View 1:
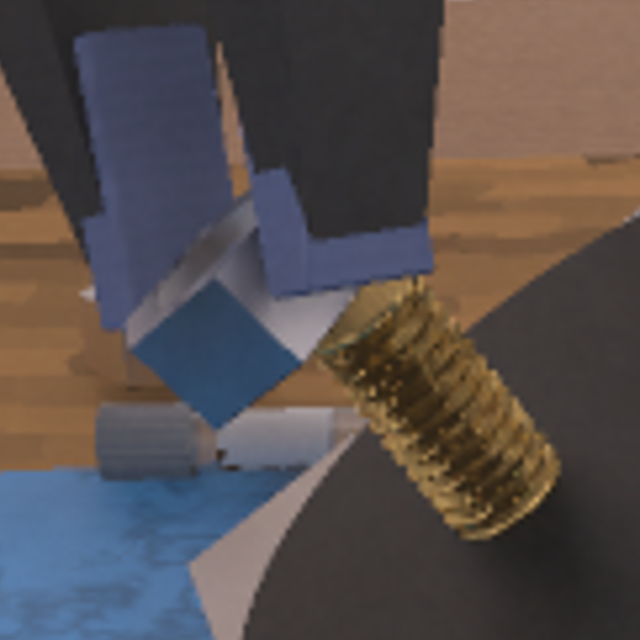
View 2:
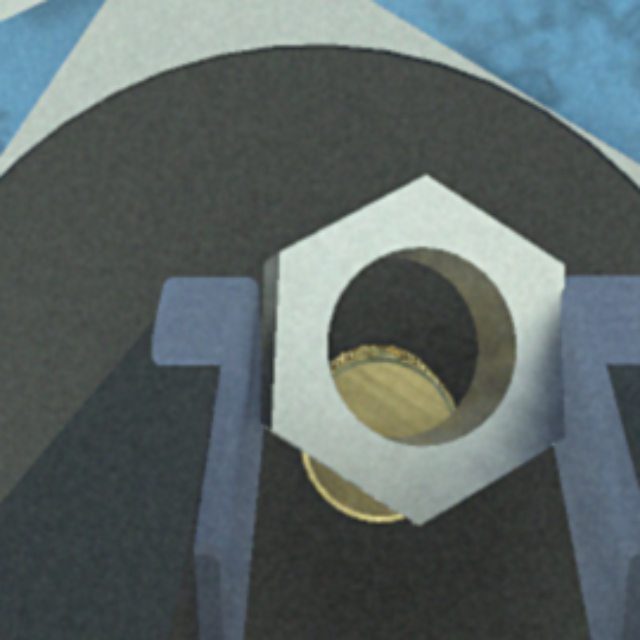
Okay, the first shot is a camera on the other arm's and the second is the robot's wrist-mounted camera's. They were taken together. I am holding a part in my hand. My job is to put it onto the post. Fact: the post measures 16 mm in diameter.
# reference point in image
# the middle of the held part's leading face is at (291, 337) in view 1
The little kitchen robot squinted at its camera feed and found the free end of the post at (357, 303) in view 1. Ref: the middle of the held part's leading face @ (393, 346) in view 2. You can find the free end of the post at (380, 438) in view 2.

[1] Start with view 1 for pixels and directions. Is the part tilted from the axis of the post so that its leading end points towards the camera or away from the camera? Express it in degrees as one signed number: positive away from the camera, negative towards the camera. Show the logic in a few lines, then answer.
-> Leading end at (291, 337)
10 mm back along its center line: (228, 276)
If it were straight, that would be at (238, 271)
The difference has a component of 3.3 px away from the camera
At about 2.7 px/mm, that's 3.3 / 2.7 = 1.2 mm
Its tail end leans asin(1.2 / 10) = 7° that way, so its leading end points towards the camera
=> -7
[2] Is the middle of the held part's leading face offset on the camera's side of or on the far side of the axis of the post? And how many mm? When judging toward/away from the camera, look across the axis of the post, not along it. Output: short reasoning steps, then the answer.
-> Leading end at (291, 337), post at (357, 303)
Gap along the axis ≈ 3.1 mm
Pushed straight on, it lands at (307, 357)
Its miss has a component of 10.2 px towards the camera
Scale that way ≈ 2.97 px/mm
Offset = 10.2 / 2.97 = 3.4 mm
=> camera's side, 3.4 mm
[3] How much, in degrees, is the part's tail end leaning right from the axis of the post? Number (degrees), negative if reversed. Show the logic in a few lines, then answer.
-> Leading end at (291, 337)
10 mm back along its center line: (228, 276)
If it were straight, that would be at (238, 271)
The difference has a component of 10.9 px left
At about 8.93 px/mm, that's 10.9 / 8.93 = 1.2 mm
Its tail end leans asin(1.2 / 10) = 7° that way, so its leading end points right
=> -7
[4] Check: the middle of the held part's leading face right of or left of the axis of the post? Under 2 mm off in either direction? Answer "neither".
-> left
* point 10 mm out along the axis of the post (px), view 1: (305, 237)
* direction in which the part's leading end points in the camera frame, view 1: [0.70, 0.64, 0.33]
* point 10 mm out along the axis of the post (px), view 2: (381, 450)
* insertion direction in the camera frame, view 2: [0.01, 0.20, 0.98]
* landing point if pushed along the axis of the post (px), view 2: (392, 345)
